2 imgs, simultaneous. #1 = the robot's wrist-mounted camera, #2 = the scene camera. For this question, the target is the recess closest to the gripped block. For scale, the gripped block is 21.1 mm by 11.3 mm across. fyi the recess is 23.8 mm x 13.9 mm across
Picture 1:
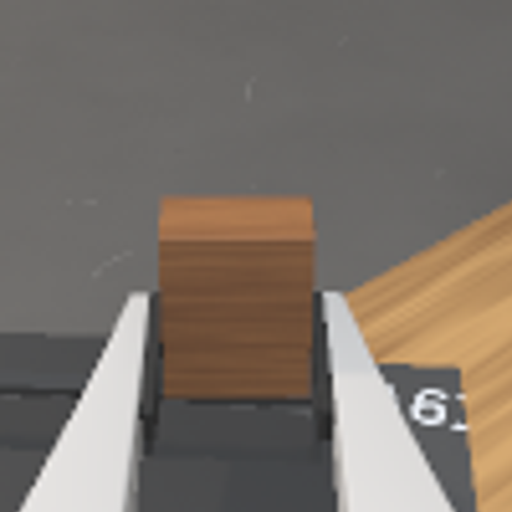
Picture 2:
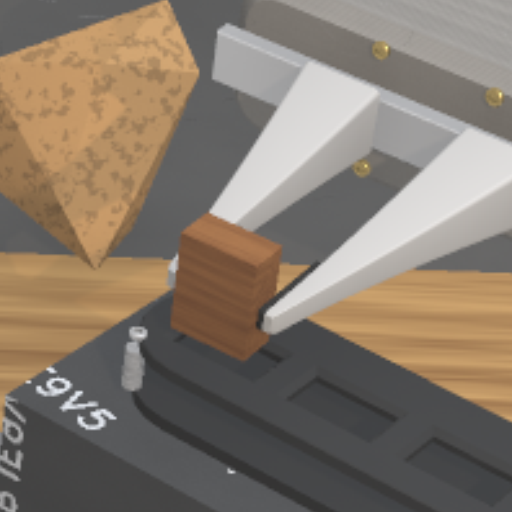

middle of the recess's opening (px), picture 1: (232, 419)
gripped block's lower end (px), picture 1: (236, 374)
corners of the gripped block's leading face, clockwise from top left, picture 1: (168, 351), (305, 351), (308, 398), (165, 398)
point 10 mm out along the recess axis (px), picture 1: (232, 369)
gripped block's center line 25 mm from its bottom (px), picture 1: (236, 234)
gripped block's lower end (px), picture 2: (219, 334)
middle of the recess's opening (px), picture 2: (228, 344)
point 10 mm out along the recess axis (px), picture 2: (234, 310)
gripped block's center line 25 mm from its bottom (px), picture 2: (230, 248)
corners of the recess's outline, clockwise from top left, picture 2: (172, 335), (206, 313), (285, 353), (251, 376)
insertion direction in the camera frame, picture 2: [-0.13, 0.79, 0.60]
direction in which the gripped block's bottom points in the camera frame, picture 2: [-0.10, 0.77, 0.63]
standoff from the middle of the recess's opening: 0.50 cm
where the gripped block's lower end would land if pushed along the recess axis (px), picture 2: (216, 351)
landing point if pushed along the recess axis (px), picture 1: (236, 399)

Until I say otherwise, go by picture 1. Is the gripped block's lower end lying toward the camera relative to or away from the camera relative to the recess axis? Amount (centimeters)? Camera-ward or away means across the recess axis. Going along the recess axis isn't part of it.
away, 0.45 cm

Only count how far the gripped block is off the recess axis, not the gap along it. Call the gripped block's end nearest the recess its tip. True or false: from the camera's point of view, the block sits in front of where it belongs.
False

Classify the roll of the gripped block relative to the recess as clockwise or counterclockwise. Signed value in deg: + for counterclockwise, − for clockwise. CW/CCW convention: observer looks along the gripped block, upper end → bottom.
3

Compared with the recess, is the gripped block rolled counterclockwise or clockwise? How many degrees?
counterclockwise, 3°

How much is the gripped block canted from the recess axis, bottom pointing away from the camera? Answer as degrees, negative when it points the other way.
-3

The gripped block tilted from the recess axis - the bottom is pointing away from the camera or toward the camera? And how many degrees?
toward, 3°

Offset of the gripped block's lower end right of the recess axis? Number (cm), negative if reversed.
0.06

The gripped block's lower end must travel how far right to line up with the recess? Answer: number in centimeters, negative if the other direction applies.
-0.06
